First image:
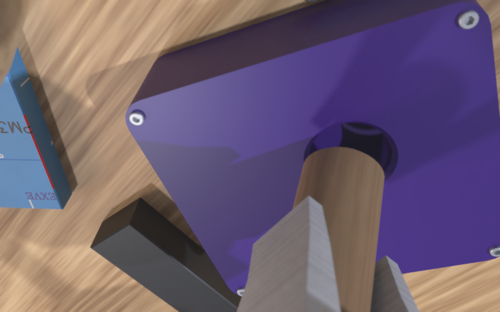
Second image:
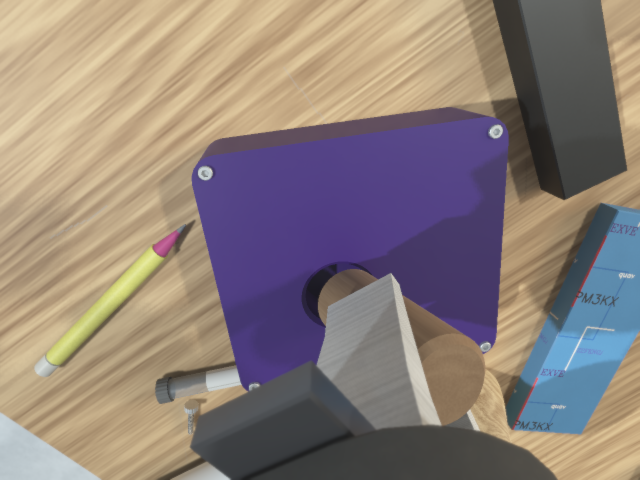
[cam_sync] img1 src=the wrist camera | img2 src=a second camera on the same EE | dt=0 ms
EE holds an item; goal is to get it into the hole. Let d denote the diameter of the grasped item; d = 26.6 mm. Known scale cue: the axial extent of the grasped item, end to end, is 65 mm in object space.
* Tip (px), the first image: (343, 169)
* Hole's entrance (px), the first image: (350, 159)
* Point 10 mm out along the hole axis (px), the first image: (352, 178)
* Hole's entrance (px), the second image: (340, 296)
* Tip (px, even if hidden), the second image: (348, 300)
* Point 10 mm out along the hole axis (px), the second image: (344, 309)
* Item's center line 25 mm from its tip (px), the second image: (376, 324)
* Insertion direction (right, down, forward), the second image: [-0.12, -0.39, 0.91]
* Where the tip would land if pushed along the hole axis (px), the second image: (346, 294)
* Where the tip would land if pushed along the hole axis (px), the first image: (342, 162)

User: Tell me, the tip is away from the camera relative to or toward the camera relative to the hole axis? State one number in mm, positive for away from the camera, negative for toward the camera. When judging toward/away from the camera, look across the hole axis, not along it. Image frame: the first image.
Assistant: 0.6

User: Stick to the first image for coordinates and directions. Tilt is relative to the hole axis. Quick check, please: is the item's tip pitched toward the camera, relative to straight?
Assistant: Yes

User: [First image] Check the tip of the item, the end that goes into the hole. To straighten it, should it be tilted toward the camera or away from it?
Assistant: Away from it

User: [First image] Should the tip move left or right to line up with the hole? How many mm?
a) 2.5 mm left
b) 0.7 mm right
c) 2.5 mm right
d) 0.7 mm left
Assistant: c

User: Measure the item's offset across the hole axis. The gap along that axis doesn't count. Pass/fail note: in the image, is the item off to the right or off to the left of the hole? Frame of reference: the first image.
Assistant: Off to the left
